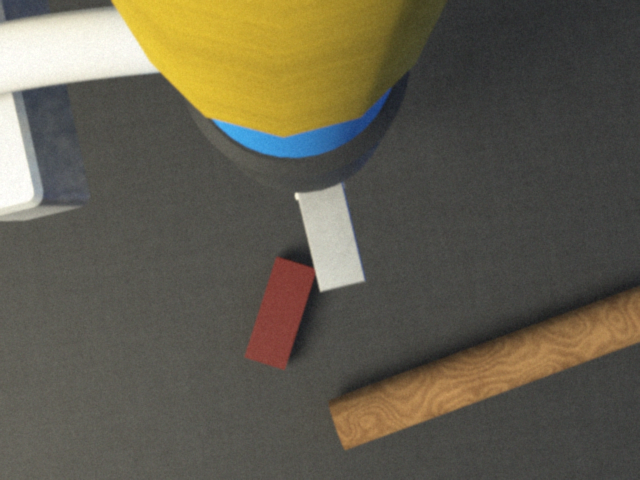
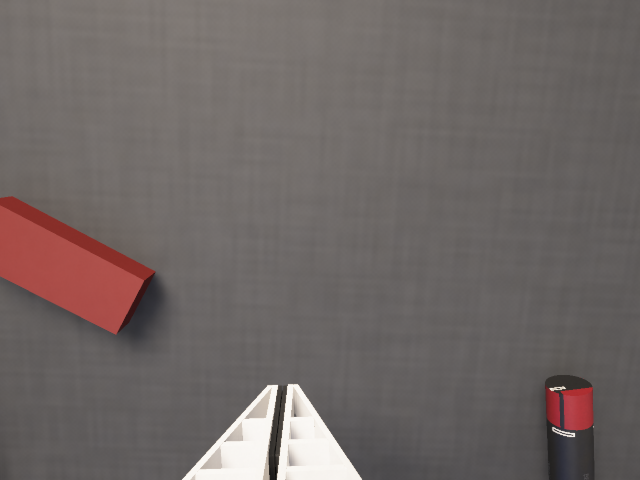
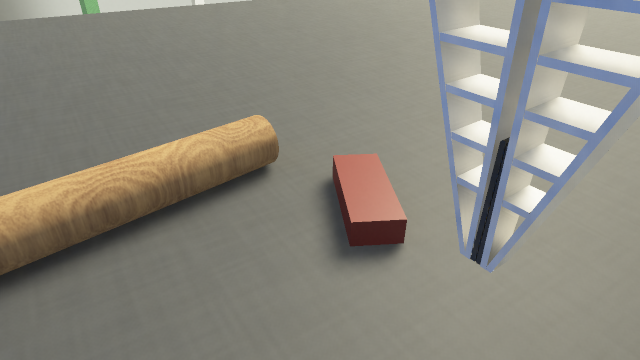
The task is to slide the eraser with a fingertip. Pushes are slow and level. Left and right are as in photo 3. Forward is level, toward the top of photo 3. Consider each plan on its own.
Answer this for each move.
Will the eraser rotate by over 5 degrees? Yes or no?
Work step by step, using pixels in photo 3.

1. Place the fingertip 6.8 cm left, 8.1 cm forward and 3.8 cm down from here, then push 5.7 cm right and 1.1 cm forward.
Center of mass: [364, 194]
Path: [262, 199] to [383, 188]
Looking along the push, its line passes 0.6 cm left of the center of mass.
Pushing on the left turns it clockwise.
Answer: Yes

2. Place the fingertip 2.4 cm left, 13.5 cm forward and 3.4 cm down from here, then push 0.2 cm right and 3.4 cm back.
Center of mass: [364, 194]
Path: [350, 142] to [359, 172]
The line of the push goes through the center of mass.
That leaves almost no lever to turn it.
Answer: No

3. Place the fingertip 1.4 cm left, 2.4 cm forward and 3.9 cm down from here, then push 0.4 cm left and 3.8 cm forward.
Center of mass: [364, 194]
Path: [397, 295] to [374, 228]
The line of the push goes through the center of mass.
That leaves almost no lever to turn it.
Answer: No

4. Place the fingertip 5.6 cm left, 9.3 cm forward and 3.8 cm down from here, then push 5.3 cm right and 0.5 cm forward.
Center of mass: [364, 194]
Path: [289, 186] to [397, 181]
Looking along the push, its line passes 1.3 cm left of the center of mass.
Pushing on the left turns it clockwise.
Answer: Yes

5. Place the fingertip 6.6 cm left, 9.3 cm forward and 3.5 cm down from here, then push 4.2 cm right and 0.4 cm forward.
Center of mass: [364, 194]
Path: [268, 179] to [354, 175]
Looking along the push, its line passes 1.4 cm left of the center of mass.
Pushing on the left turns it clockwise.
Answer: Yes
